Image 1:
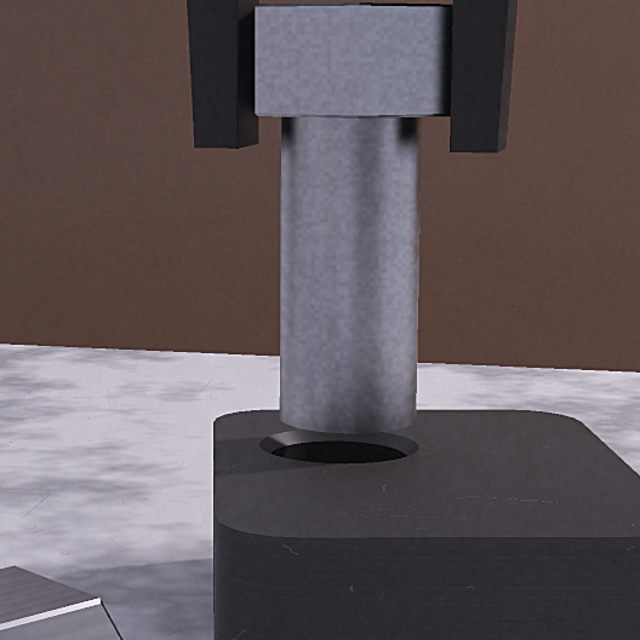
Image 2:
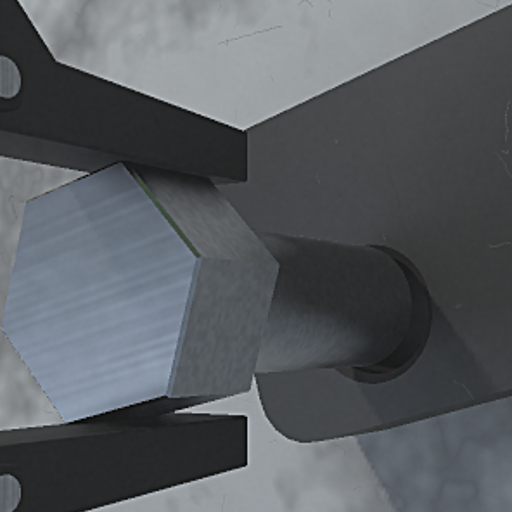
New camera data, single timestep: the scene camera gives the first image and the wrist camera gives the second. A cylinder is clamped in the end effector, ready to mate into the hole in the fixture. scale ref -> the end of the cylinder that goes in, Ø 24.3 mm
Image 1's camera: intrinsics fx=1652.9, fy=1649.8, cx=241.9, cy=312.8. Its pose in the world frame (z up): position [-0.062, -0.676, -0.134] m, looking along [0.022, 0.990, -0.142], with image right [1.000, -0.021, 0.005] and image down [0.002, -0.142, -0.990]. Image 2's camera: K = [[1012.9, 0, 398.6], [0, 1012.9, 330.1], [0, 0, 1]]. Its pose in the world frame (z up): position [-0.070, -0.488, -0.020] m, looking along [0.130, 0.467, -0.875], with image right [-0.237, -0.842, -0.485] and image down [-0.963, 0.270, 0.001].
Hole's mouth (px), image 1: [338, 445]
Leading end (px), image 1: [347, 417]
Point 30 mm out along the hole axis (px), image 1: [341, 279]
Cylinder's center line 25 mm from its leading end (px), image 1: [349, 279]
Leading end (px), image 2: [358, 306]
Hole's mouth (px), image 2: [370, 314]
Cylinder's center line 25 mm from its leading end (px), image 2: [287, 303]
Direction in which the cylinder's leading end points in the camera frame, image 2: [0.47, 0.00, 0.88]
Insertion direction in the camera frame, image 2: [0.48, 0.00, 0.87]
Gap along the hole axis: 5 mm
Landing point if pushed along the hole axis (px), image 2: [371, 306]
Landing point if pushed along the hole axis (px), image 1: [347, 445]
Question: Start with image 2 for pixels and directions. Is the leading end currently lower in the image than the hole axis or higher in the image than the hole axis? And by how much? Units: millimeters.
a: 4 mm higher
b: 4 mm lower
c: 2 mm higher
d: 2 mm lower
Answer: c
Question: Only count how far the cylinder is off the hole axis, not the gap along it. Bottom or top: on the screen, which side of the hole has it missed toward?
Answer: top
